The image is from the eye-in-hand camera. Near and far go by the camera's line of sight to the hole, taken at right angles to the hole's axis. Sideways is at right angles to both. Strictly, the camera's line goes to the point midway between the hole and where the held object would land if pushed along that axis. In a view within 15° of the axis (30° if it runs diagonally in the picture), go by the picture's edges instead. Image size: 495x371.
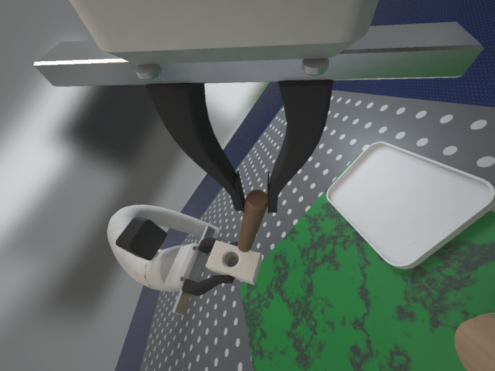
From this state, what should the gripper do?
Swing the grasped round peg's back end 10° to the left and 6° away from the viewer, pivoting on its tip. Move the grasped round peg 14.9 mm to the left and 3.4 mm toward the viewer. Then guide it straight in.

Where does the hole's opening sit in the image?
(231, 258)

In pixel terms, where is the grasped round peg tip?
(244, 245)

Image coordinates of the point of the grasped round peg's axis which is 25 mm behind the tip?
(247, 235)

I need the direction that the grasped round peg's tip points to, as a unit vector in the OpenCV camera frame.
[-0.12, 0.53, 0.84]

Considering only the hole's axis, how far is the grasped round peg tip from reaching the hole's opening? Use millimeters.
Unclear at this size: about 0 to 12 mm. A closer look would settle it.

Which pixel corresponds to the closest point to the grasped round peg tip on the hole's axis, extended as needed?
(230, 258)

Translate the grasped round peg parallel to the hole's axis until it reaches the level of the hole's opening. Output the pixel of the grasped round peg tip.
(244, 245)

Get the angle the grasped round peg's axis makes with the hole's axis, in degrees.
11
